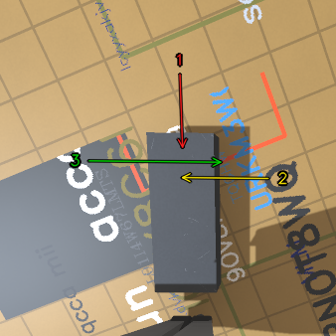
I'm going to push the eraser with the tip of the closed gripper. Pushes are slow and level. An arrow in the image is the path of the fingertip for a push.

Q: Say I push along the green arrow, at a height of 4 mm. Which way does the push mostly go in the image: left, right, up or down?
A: right

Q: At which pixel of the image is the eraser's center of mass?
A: [187, 214]

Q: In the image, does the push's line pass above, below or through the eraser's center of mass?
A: Above it

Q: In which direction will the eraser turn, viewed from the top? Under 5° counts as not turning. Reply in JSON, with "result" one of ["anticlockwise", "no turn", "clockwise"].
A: {"result": "clockwise"}
